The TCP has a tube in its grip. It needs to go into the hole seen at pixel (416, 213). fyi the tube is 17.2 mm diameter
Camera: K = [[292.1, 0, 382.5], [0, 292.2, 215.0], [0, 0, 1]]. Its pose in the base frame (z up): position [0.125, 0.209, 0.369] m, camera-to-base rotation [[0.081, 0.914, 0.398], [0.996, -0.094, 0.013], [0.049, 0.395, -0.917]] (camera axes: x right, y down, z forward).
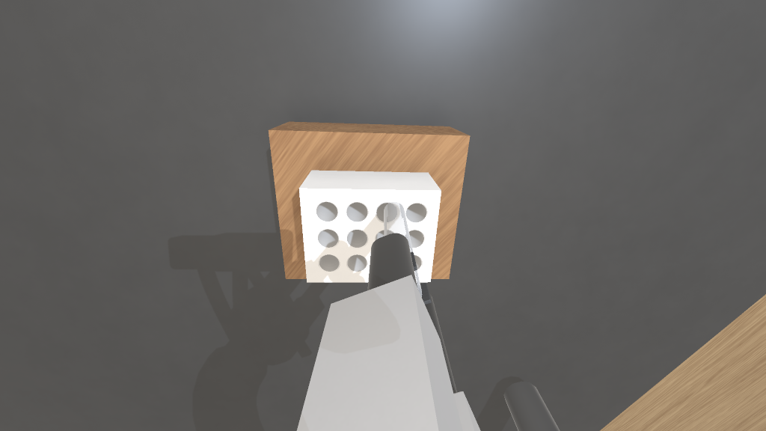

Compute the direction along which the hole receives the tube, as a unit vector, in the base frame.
[0.00, 0.00, -1.00]

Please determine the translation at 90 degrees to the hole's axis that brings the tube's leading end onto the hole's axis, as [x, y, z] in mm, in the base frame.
[6.8, 19.6, 0.0]

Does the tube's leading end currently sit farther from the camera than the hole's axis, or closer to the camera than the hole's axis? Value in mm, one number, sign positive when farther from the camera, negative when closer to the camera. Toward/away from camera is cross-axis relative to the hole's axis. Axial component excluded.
-11.0

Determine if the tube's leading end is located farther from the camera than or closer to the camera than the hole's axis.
closer

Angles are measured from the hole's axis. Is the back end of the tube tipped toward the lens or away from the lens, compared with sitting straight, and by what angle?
Toward the lens, 4°

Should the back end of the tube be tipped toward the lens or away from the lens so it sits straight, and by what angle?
Away from the lens, 4°

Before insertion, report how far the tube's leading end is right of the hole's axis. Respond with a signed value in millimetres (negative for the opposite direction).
-17.6

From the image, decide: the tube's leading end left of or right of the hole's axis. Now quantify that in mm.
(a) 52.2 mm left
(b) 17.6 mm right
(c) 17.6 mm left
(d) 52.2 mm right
c

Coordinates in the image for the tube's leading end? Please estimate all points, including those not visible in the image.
(394, 211)

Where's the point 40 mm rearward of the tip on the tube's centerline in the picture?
(396, 229)

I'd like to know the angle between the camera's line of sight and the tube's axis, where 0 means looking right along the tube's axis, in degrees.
19°

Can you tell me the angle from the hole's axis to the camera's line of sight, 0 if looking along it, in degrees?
25°

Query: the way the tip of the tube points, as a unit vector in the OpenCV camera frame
[0.00, -0.34, 0.94]
